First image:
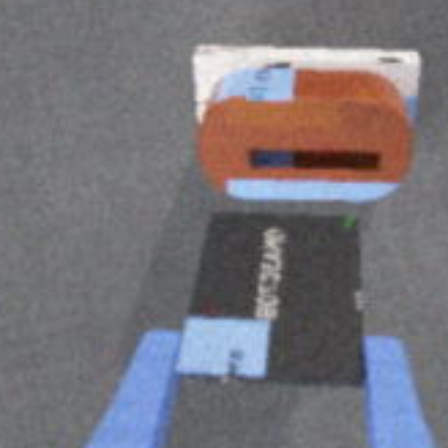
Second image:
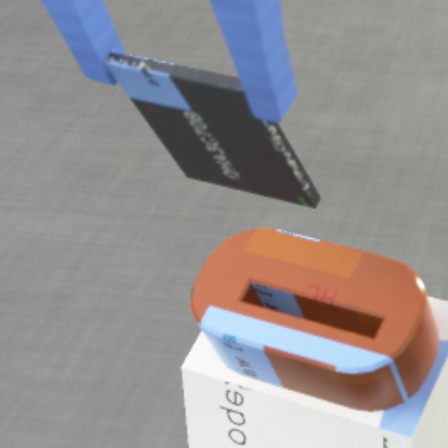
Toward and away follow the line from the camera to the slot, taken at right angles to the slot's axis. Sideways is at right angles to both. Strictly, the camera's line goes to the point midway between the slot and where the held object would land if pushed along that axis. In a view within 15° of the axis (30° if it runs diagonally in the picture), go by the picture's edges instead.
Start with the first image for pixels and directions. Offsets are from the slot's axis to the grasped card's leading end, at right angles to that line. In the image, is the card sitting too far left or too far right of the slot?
Left
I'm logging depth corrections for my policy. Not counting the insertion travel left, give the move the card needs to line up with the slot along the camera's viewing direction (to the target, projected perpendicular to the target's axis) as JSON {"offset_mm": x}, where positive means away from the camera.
{"offset_mm": 4.3}
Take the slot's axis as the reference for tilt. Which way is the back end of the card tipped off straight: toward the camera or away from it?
The back end is tipped away from the camera.
